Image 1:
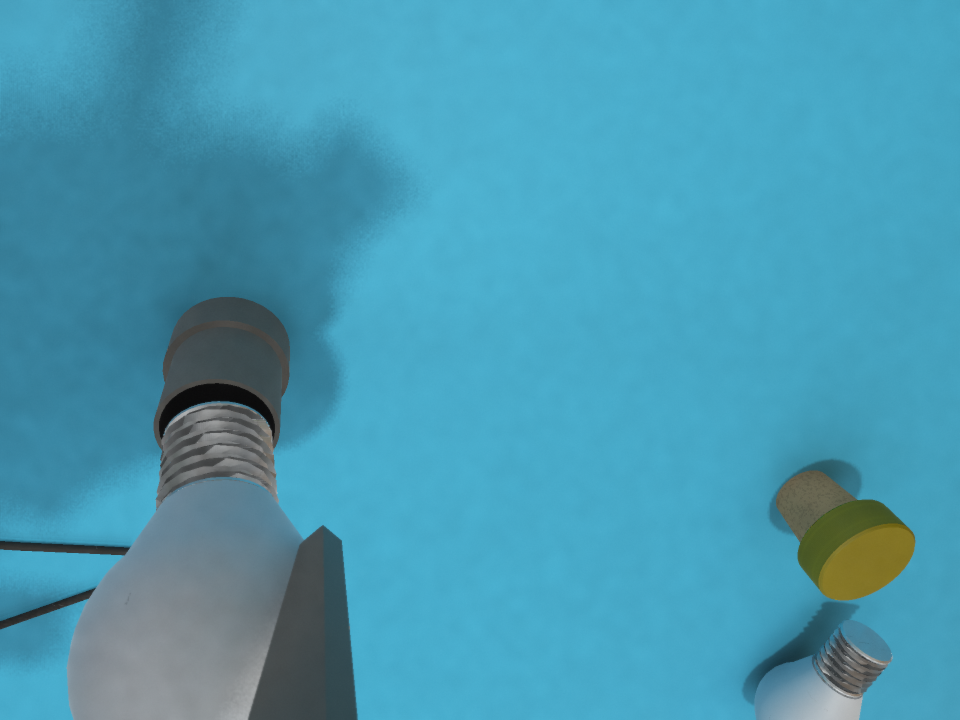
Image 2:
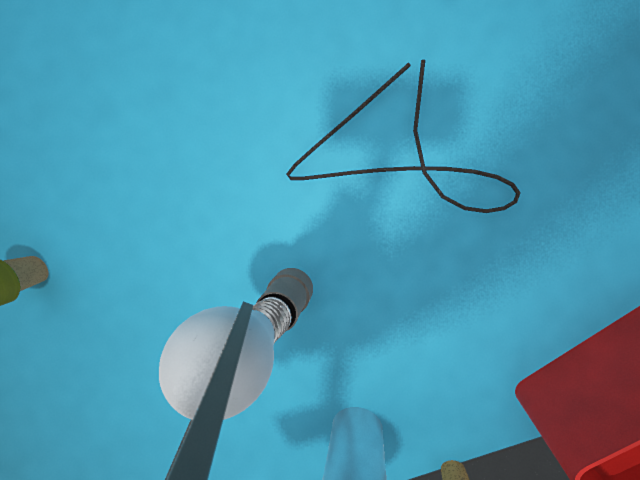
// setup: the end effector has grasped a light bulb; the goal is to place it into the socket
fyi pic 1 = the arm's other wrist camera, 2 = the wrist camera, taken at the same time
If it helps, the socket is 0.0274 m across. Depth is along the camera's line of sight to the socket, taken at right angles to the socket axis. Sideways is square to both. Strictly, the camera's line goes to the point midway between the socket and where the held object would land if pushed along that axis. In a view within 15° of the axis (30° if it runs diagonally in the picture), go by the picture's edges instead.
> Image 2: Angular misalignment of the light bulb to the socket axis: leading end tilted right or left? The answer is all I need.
Right
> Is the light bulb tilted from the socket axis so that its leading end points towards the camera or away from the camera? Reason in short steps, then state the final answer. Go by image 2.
If it were straight, the light bulb would be seen about 34° from end-on
It's seen about 33° from end-on
Its tail end leans 34 - 33 = 1° towards the camera, so its leading end points away from the camera
So: Away
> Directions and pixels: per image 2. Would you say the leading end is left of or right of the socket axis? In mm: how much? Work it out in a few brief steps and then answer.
Leading end at x=273, y=315, socket at x=276, y=312
Gap along the axis ≈ 3.3 mm
Pushed straight in, it lands at x=275, y=312
Its miss has a component of 0.3 px left
Scale that way ≈ 1.5 px/mm
Offset = 0.3 / 1.5 = 0.2 mm
So: Left, 0.2 mm
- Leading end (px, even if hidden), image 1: x=218, y=437
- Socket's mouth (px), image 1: x=218, y=429
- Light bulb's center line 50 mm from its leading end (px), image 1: x=218, y=618
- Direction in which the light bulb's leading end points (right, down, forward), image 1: [-0.28, -0.62, 0.73]
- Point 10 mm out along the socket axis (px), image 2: x=271, y=320
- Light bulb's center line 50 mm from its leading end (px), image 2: x=228, y=353
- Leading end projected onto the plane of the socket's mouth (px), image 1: x=220, y=429
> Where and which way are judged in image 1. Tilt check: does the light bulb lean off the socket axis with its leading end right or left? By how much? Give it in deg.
Left, 6°
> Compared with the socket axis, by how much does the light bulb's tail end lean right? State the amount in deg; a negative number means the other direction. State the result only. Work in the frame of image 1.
+6
